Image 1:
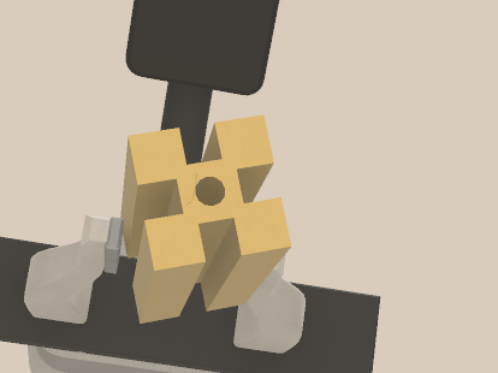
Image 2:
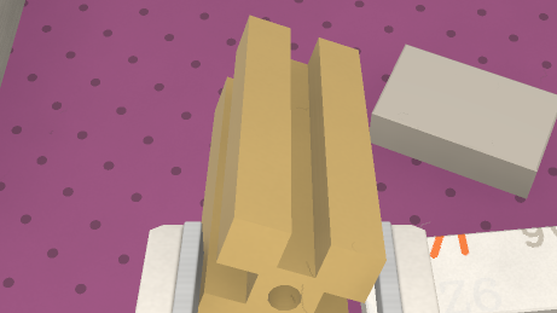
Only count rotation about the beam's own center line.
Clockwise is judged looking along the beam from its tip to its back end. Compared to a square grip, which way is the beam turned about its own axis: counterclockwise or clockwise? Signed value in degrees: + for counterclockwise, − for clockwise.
19

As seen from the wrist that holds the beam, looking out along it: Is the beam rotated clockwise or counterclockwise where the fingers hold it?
Clockwise

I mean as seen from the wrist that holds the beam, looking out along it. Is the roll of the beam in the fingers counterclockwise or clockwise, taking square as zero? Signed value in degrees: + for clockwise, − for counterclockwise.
19

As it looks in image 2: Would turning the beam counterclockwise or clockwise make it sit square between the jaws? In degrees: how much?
Counterclockwise, 19°
